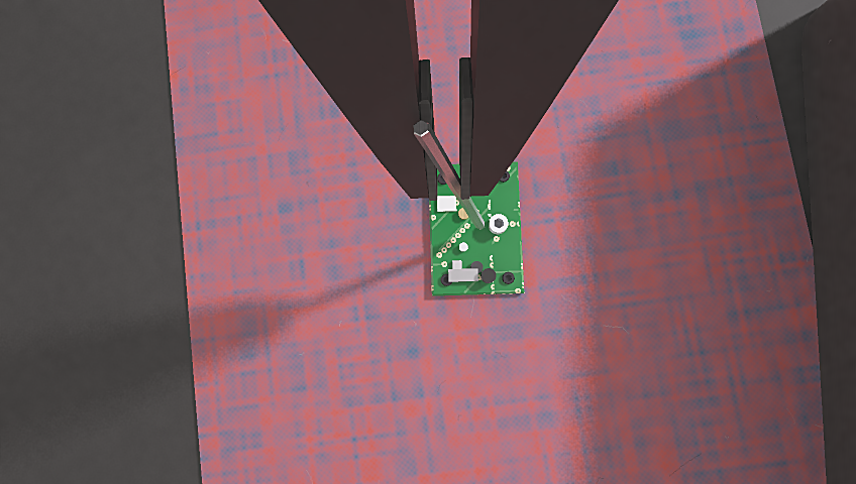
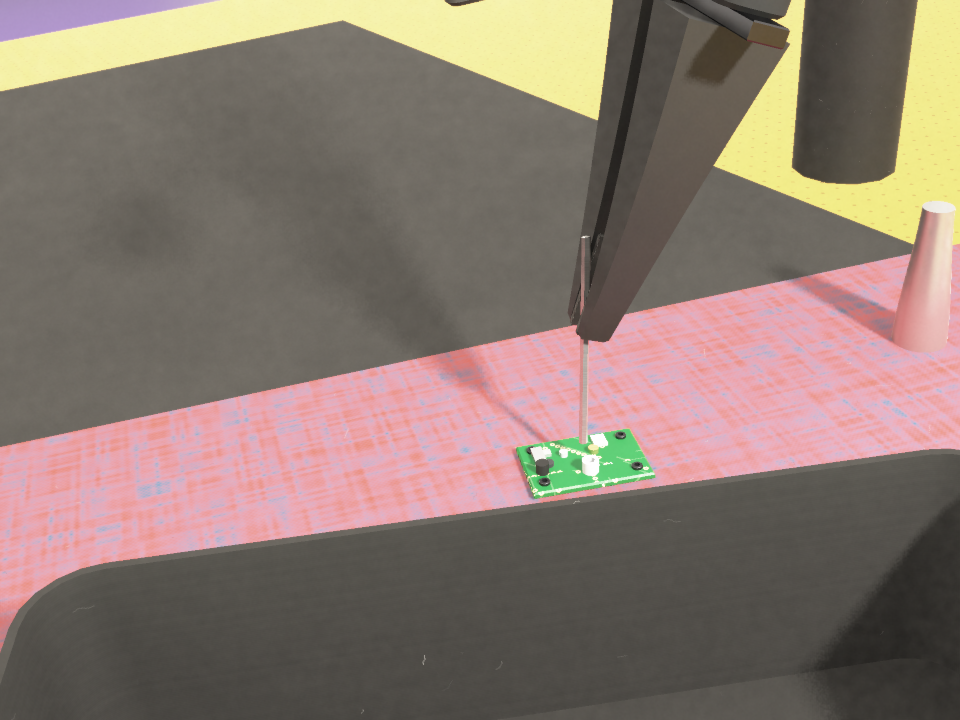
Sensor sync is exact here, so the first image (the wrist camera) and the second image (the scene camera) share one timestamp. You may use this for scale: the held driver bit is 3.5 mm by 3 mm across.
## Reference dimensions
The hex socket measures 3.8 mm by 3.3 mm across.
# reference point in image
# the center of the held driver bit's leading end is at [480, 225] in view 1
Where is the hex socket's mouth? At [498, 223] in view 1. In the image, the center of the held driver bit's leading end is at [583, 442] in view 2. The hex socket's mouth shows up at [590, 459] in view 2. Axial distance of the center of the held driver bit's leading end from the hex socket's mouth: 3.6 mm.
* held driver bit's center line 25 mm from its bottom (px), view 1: [468, 206]
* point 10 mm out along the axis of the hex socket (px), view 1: [501, 218]
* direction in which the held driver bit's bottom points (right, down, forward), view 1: [0.24, 0.19, 0.95]
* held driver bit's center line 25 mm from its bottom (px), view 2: [584, 382]
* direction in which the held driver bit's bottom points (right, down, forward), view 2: [0.02, 0.95, 0.33]
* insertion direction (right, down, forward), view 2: [0.07, 0.86, 0.51]
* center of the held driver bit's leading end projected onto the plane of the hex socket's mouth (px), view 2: [583, 450]
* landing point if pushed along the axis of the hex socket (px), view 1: [479, 226]
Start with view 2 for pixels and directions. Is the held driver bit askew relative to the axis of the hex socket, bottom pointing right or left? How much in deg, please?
2° left
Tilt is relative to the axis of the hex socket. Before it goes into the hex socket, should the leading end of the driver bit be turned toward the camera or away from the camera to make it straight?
away
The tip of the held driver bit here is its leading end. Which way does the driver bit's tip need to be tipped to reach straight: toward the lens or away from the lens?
Away from the lens, by 12°.
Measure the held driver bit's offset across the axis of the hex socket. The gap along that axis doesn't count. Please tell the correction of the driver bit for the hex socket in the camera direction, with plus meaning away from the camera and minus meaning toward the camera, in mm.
-6.1 mm
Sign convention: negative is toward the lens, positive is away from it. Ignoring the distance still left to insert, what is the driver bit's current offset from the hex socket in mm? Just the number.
6.1
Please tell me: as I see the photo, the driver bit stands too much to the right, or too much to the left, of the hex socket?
Too much to the left
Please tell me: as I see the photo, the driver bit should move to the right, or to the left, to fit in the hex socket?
To the right
